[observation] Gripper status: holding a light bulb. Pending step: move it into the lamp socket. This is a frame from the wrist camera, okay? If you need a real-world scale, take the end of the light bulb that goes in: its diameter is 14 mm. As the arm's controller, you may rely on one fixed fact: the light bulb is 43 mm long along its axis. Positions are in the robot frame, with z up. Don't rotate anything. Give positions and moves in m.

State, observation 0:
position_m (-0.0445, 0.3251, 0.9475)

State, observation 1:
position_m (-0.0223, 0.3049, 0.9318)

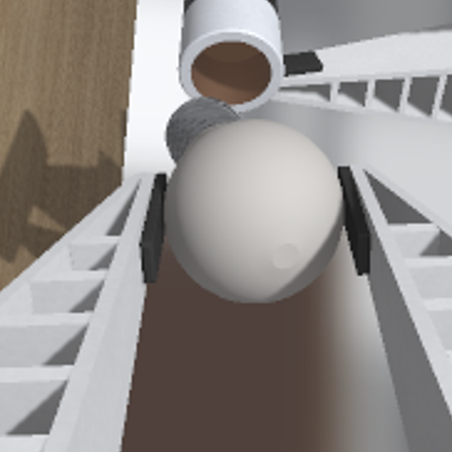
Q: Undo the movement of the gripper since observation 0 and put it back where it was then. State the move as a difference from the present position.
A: (-0.0222, 0.0202, 0.0157)
